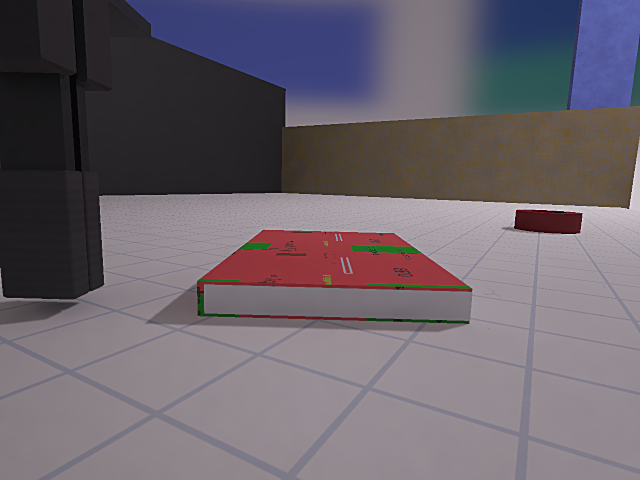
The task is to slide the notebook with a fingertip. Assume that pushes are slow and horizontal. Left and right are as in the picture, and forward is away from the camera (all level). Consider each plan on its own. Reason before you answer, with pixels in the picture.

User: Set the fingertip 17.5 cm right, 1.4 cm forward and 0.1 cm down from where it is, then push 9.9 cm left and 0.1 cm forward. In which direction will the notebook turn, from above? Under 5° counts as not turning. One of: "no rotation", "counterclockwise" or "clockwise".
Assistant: Center of mass: [330, 260]
Path: [569, 293] to [294, 286]
Looking along the push, its line passes 4.4 cm left of the center of mass.
Pushing on the left turns it clockwise.
Answer: clockwise

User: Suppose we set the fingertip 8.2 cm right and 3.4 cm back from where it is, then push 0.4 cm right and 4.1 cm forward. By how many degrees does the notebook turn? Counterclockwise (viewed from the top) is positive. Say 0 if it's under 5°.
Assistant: Center of mass: [330, 260]
Path: [310, 338] to [324, 290]
Looking along the push, its line passes 0.2 cm right of the center of mass.
That leaves almost no lever to turn it.
Answer: 0

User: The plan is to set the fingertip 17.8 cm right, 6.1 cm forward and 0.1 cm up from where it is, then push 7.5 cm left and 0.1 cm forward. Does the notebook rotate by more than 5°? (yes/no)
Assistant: Center of mass: [330, 260]
Path: [514, 263] to [359, 258]
Looking along the push, its line passes 0.2 cm right of the center of mass.
That leaves almost no lever to turn it.
Answer: no

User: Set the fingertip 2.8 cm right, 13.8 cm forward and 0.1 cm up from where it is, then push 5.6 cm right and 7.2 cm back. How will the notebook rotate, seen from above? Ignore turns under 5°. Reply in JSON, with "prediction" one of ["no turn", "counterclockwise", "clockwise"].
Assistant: Center of mass: [330, 260]
Path: [236, 233] to [318, 255]
The line of the push goes through the center of mass.
The fingertip meets that side 51° from head-on, so it slides along it, and the force ends up left of the center of mass.
That turns it clockwise.
Answer: {"prediction": "clockwise"}

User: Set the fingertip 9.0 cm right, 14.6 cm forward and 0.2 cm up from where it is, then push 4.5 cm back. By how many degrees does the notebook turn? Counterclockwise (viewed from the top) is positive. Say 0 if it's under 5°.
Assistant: Center of mass: [330, 260]
Path: [328, 233] to [329, 243]
The line of the push goes through the center of mass.
That leaves almost no lever to turn it.
Answer: 0
